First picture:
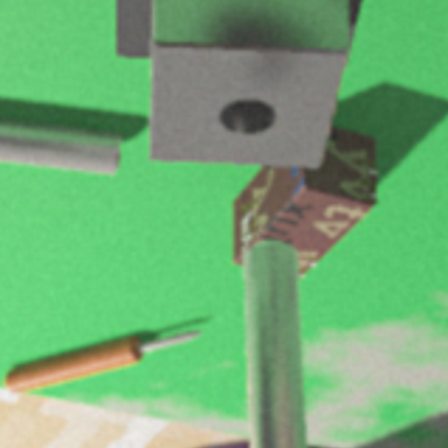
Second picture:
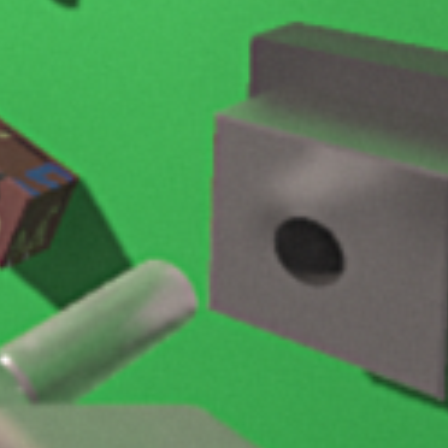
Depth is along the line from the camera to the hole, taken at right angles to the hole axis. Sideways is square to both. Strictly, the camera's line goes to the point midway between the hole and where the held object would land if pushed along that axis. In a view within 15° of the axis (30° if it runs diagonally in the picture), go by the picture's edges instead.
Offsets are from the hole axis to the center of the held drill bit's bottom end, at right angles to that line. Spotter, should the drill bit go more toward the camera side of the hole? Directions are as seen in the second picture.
Yes
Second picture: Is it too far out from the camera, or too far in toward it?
Too far out from the camera, 10 mm.
